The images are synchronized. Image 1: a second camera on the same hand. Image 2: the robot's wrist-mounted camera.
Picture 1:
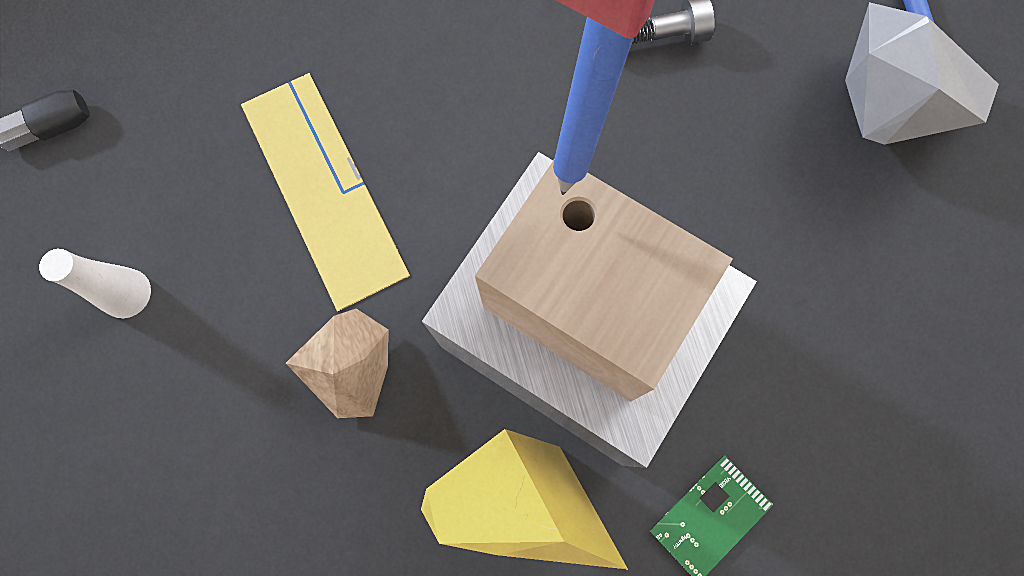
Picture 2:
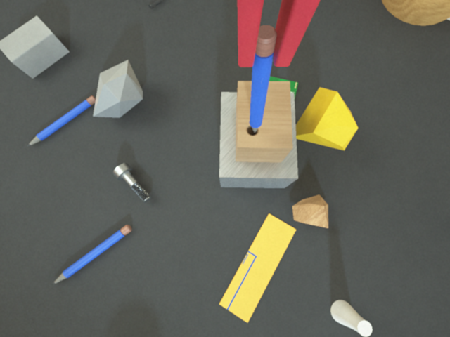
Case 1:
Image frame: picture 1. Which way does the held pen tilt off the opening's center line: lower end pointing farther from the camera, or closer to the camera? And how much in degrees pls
closer, 2 degrees
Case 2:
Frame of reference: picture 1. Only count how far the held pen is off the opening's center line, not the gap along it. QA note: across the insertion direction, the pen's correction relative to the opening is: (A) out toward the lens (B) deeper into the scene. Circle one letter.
A
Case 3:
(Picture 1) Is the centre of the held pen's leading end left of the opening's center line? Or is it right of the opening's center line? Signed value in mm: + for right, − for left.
-5.2
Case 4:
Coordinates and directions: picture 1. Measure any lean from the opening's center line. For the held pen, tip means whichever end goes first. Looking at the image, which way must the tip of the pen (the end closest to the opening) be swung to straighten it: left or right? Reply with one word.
right
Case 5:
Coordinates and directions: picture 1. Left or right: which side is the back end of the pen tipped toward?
Right
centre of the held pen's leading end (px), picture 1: (562, 193)
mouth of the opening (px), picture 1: (578, 214)
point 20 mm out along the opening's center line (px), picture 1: (584, 187)
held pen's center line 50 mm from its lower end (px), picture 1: (591, 95)
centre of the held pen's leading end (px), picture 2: (254, 132)
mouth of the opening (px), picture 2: (252, 129)
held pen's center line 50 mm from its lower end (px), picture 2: (258, 95)
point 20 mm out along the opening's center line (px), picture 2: (255, 118)
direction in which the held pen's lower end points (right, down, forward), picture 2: [0.07, 0.27, 0.96]
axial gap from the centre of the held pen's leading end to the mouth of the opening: 9.0 mm
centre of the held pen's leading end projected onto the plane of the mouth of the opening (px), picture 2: (253, 136)
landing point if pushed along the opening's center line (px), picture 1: (561, 205)
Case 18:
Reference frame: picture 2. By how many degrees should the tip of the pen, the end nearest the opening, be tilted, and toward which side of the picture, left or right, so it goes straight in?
4° to the left
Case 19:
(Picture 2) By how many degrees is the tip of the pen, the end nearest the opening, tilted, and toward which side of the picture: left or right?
4° to the right
